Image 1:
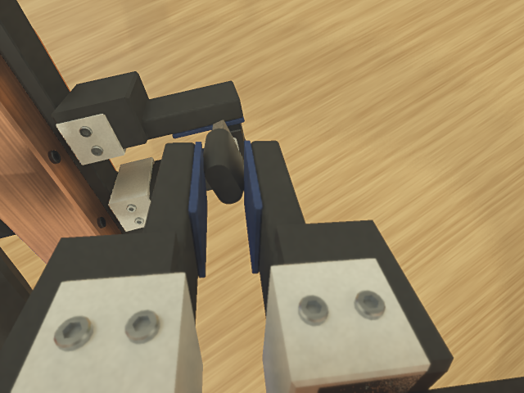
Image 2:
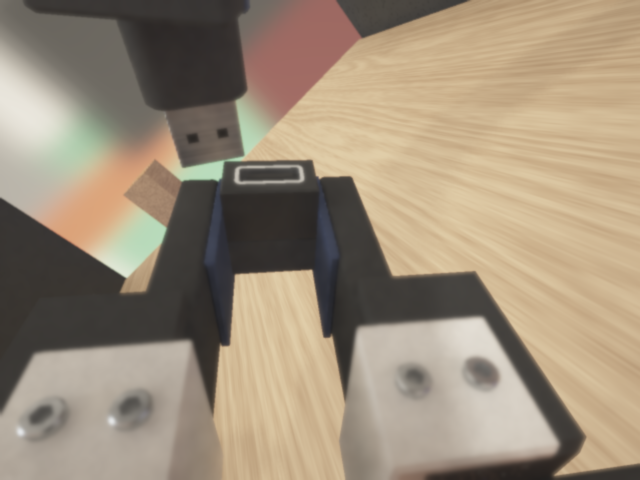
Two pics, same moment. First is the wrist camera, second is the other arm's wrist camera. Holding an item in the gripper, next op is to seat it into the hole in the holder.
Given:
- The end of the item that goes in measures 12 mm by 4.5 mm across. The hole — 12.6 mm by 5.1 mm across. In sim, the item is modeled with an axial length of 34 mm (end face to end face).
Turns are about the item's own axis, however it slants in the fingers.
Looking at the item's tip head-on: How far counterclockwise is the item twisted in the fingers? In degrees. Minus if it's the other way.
-25
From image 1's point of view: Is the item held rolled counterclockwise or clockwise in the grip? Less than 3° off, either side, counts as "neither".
Counterclockwise
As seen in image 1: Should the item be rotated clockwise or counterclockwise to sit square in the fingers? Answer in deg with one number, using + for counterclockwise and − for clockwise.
-25
